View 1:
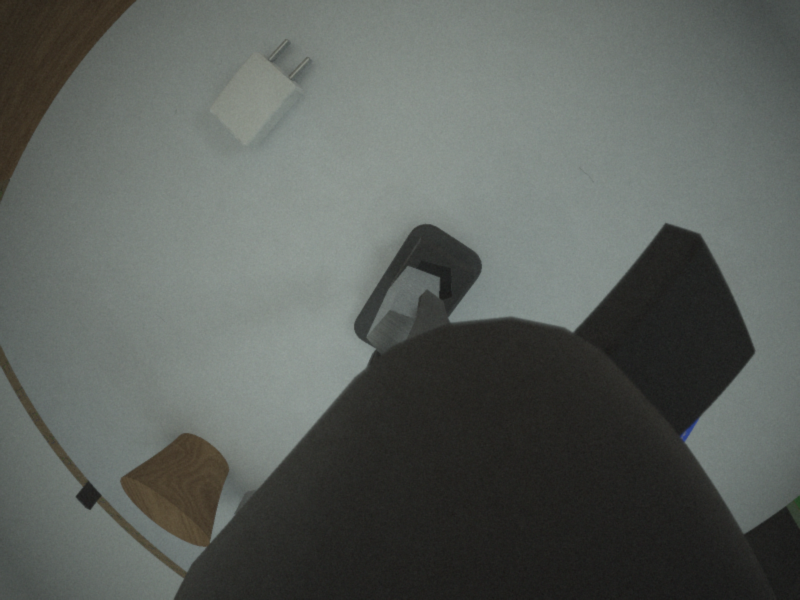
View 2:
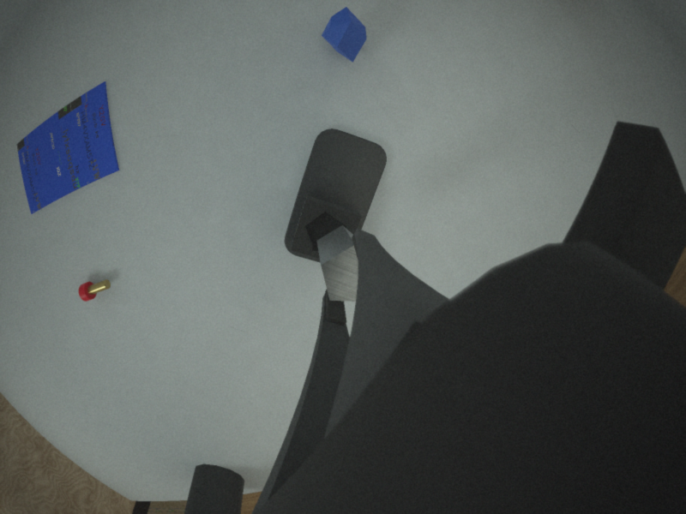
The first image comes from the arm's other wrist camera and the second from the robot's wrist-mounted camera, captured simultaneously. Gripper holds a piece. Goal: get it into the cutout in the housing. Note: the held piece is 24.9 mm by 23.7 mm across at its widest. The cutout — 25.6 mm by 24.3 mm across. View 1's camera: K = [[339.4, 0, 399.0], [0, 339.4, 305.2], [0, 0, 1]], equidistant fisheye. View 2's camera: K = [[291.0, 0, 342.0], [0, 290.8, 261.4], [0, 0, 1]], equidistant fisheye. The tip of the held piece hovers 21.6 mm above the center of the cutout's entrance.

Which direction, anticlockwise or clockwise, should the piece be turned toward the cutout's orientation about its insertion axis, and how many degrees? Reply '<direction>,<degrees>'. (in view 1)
anticlockwise,5.3
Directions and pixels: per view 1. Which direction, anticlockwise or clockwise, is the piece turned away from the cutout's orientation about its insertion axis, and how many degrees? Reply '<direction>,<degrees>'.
clockwise,5.3
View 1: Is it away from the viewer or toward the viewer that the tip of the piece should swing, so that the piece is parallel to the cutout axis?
away
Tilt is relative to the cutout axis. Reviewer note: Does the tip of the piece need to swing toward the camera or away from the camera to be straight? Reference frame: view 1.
The tip needs to swing 5.2° away from the camera.
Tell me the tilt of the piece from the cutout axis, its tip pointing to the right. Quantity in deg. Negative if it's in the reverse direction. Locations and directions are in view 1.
2.8
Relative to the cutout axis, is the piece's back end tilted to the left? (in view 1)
yes
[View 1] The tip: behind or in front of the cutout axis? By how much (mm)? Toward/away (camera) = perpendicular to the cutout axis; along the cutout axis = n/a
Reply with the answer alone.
in front, 3.1 mm
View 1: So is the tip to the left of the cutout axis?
yes
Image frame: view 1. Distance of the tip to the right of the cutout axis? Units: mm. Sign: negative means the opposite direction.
-6.7
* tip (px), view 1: [416, 291]
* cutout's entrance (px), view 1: [431, 283]
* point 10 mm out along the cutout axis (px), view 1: [430, 290]
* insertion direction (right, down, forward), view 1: [0.12, -0.40, 0.91]
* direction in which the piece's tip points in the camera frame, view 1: [0.17, -0.47, 0.86]
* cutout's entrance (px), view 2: [325, 233]
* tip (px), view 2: [339, 249]
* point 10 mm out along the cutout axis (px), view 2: [325, 238]
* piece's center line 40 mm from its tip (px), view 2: [351, 276]
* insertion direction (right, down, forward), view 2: [-0.08, -0.39, 0.92]
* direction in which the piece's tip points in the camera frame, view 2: [-0.12, -0.30, 0.95]
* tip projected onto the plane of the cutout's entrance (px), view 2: [337, 236]
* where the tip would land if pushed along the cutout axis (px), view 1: [419, 276]
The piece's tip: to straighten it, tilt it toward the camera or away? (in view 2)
Toward, by 5.1°.
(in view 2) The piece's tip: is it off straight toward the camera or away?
Away, by 5.1°.
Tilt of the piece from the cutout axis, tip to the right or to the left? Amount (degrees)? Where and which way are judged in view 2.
left, 2.9°
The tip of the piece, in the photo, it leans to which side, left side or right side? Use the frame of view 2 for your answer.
left
